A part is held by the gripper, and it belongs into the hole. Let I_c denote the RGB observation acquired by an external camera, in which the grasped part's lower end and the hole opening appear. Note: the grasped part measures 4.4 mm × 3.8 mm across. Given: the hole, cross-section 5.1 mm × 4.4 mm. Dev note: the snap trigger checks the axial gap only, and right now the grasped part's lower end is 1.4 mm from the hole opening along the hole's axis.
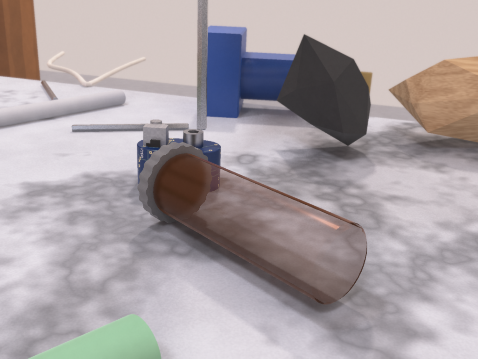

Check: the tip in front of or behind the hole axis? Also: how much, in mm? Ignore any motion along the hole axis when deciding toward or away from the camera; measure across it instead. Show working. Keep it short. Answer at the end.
Tip at [201, 129], hole at [193, 131]
Gap along the axis ≈ 1.4 mm
Pushed straight in, it lands at [201, 132]
Its miss has a component of 0.5 px toward the viewer
Scale that way ≈ 0.64 px/mm
Offset = 0.5 / 0.64 = 0.8 mm
Answer: In front, 0.8 mm
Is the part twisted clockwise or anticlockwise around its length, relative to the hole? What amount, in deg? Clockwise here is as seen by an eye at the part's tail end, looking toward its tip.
Unclear from this view: somewhere between 27° clockwise and 18° anticlockwise. I'd look again from closer, or from another side.
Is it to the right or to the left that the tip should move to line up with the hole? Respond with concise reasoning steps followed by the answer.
Tip at [201, 129], hole at [193, 131]
Gap along the axis ≈ 1.4 mm
Pushed straight in, it lands at [201, 132]
Its miss has a component of 8.2 px to the right
Scale that way ≈ 2.38 px/mm
Offset = 8.2 / 2.38 = 3.4 mm
Answer: Left
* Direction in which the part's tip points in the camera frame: [-0.03, 0.94, 0.34]
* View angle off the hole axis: 75°
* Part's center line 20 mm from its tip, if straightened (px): [202, 81]
